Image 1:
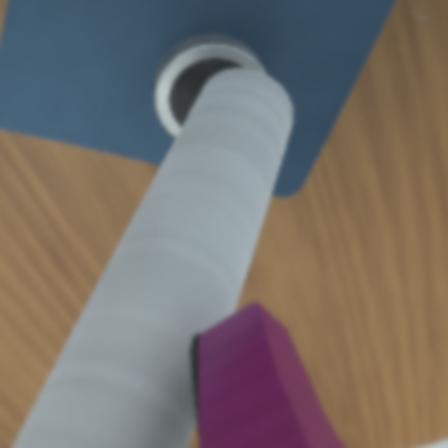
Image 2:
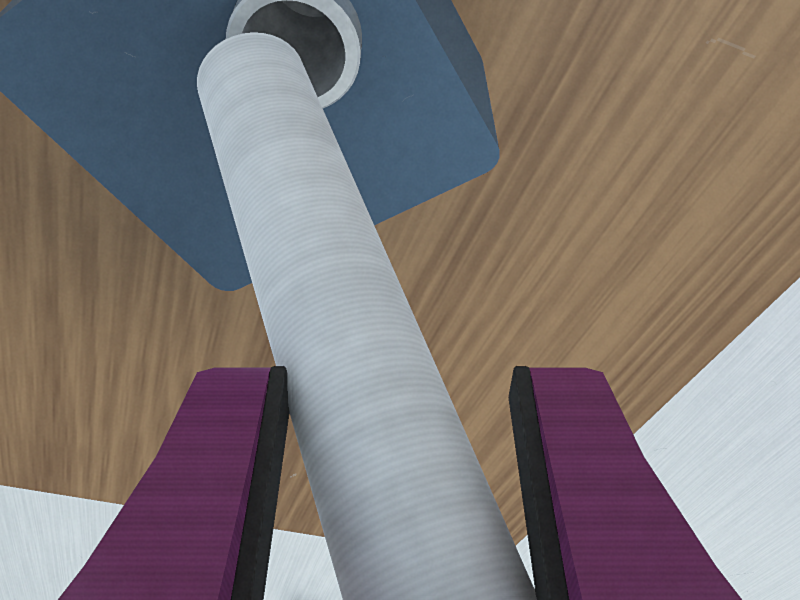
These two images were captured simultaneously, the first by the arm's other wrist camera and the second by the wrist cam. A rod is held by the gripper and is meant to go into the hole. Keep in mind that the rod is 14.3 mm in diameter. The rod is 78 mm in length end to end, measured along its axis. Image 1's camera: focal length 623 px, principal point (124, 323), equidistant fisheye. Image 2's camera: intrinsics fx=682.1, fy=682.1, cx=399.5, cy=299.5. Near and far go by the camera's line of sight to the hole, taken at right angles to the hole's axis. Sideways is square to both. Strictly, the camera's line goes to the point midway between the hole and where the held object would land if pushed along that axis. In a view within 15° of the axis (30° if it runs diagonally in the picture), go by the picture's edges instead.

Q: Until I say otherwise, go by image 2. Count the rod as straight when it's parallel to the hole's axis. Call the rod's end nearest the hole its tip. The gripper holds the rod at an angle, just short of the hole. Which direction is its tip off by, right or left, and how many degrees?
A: Left, 22 degrees
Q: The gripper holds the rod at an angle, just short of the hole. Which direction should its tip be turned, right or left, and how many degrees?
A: Right, 22 degrees
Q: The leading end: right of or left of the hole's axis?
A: left
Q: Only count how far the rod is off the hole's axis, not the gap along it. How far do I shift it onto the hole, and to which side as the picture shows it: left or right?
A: 4.2 mm to the right
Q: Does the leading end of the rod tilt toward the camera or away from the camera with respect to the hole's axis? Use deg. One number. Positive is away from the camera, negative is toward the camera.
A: -1
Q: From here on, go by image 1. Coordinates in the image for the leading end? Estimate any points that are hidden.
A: (245, 110)
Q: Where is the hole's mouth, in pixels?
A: (213, 99)
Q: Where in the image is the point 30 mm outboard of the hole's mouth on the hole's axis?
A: (242, 199)
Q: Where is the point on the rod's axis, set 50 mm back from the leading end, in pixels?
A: (131, 380)
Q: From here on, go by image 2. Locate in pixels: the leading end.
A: (252, 81)
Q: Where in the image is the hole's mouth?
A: (293, 53)
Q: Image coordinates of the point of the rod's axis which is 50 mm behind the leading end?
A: (368, 402)
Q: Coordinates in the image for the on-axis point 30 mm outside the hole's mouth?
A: (263, 174)
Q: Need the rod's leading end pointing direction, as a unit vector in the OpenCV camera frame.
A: [-0.33, -0.77, 0.55]
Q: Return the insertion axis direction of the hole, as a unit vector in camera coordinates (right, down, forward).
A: [0.00, -0.71, 0.71]
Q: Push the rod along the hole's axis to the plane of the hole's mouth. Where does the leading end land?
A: (262, 49)
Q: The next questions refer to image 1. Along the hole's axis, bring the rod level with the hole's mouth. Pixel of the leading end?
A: (236, 85)
